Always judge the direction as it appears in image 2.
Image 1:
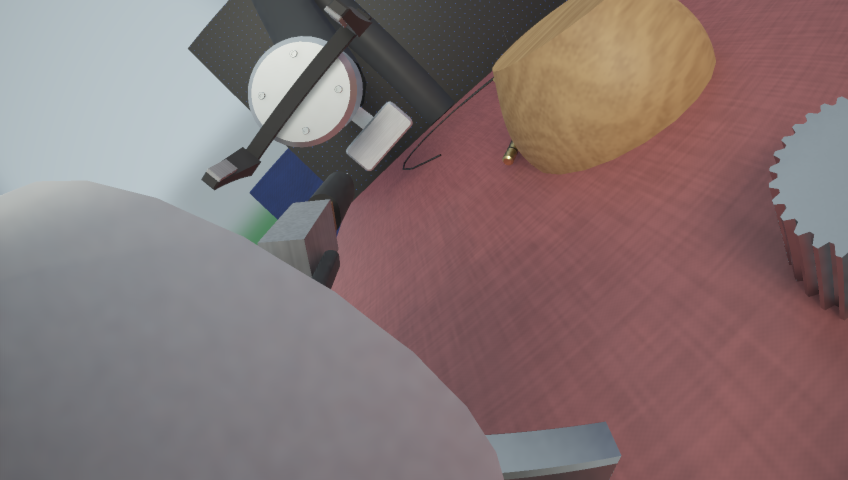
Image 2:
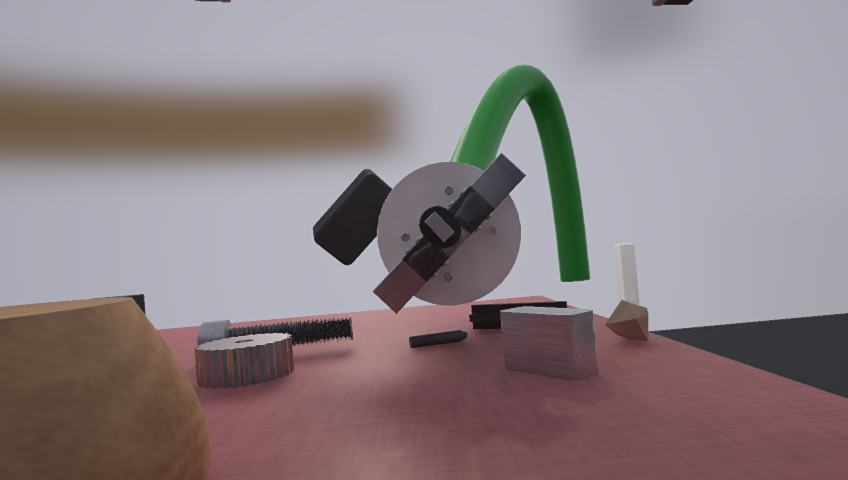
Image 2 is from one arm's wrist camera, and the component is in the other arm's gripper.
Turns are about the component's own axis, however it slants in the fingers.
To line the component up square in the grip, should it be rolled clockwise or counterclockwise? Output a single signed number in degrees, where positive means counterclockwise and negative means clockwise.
3
